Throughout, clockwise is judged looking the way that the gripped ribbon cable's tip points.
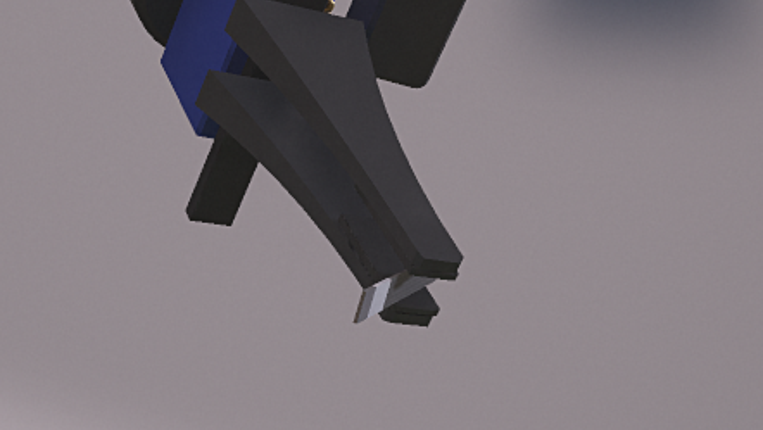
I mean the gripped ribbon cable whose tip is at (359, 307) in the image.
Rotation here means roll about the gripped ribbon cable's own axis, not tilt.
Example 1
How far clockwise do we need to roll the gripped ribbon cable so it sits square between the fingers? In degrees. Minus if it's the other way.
-8.9
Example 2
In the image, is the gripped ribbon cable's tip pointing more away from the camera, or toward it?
Toward
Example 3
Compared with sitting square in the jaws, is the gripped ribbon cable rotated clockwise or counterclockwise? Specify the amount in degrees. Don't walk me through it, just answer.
Clockwise, 8.9°
